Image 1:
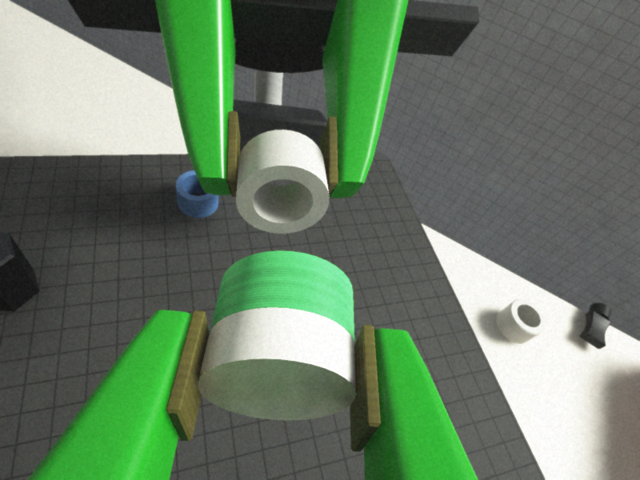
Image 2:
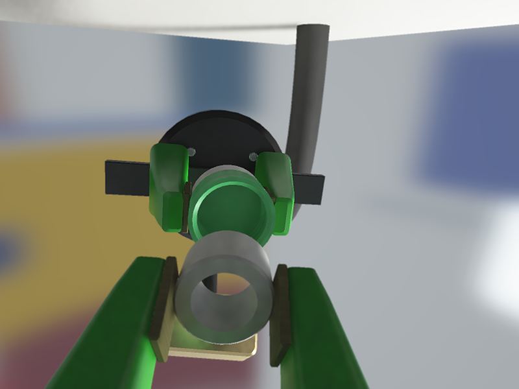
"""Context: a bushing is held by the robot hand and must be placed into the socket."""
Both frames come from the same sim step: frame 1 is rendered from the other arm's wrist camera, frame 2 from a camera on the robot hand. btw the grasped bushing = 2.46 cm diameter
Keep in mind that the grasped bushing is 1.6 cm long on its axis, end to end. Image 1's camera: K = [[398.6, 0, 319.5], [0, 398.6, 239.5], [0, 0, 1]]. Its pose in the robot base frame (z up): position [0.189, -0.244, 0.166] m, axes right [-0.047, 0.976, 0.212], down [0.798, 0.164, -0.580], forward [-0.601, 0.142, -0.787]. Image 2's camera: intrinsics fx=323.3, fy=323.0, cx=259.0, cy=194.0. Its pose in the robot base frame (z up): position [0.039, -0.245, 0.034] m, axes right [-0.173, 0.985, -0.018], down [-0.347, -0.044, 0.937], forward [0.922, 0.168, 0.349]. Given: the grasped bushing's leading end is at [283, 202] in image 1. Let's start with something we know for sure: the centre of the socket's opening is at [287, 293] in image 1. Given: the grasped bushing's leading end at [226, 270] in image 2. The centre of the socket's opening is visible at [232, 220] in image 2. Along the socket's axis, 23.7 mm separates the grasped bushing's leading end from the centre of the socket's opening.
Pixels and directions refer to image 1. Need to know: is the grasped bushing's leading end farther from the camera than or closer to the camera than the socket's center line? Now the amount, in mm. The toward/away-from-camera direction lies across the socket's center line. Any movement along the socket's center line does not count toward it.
Closer, 6.9 mm

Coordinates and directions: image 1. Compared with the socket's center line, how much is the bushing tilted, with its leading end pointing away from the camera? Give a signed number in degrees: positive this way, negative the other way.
0

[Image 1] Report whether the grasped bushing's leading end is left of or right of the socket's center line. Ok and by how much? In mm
Left, 3.6 mm

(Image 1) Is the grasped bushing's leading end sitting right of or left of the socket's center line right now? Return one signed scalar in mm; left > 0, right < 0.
+3.6

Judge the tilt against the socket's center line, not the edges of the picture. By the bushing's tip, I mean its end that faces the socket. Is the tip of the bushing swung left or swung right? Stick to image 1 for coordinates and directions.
It's swung right.

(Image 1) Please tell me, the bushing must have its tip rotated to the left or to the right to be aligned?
To the left.

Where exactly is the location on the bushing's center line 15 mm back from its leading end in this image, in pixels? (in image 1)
[281, 166]

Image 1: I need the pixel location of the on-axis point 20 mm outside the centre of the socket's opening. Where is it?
[293, 231]

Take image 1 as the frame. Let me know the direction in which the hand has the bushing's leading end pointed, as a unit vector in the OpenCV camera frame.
[0.09, 0.75, -0.65]

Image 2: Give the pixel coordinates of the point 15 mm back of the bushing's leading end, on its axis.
[224, 301]

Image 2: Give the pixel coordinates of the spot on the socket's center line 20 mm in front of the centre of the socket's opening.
[239, 243]

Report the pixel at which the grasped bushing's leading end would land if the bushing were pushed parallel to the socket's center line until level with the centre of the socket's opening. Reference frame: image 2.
[221, 238]

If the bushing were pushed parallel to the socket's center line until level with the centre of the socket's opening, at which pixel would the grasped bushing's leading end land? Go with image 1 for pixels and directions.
[273, 274]
